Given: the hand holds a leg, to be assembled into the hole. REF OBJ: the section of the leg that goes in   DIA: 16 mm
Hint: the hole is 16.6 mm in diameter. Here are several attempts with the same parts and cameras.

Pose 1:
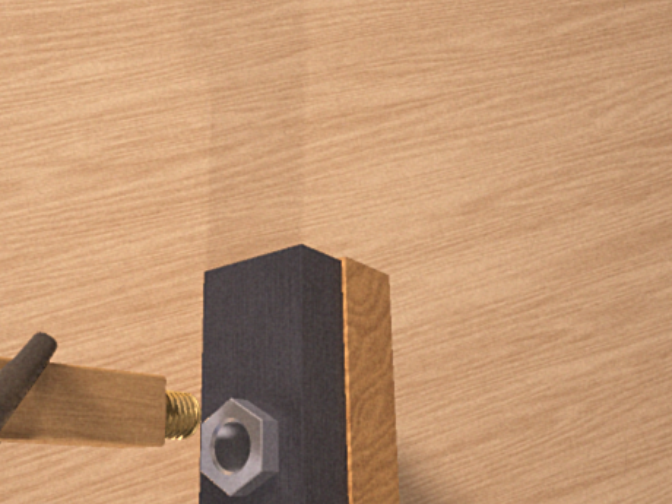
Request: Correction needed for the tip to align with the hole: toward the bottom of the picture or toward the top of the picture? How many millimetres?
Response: 9 mm down

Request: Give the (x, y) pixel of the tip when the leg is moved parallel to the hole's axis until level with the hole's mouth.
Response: (210, 418)

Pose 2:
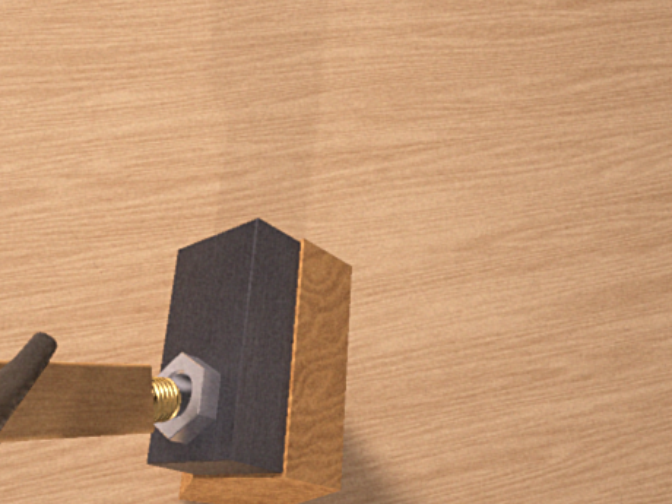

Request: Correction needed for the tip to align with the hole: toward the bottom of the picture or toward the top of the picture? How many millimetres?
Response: 3 mm up

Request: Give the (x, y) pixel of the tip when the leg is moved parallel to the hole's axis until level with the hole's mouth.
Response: (180, 404)
